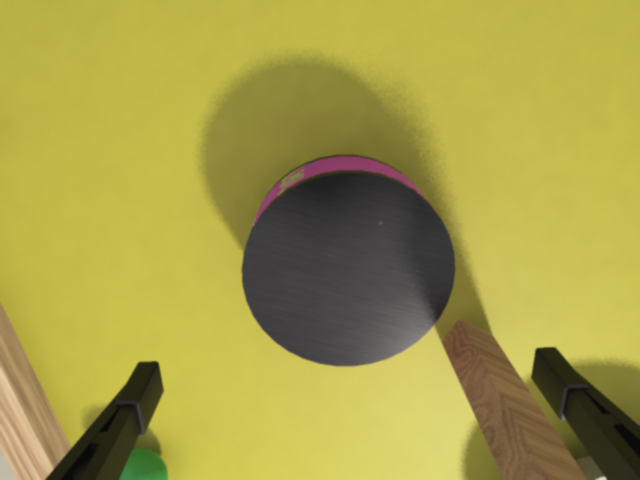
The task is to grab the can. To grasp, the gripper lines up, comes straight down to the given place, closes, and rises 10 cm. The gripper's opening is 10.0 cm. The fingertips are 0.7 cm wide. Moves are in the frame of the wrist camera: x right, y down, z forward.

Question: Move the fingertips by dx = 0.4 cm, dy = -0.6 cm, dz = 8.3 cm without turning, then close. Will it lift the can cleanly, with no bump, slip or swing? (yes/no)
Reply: yes

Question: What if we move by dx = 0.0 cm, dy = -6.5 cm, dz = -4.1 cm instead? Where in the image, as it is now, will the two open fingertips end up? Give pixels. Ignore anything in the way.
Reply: (86, 83) and (634, 64)
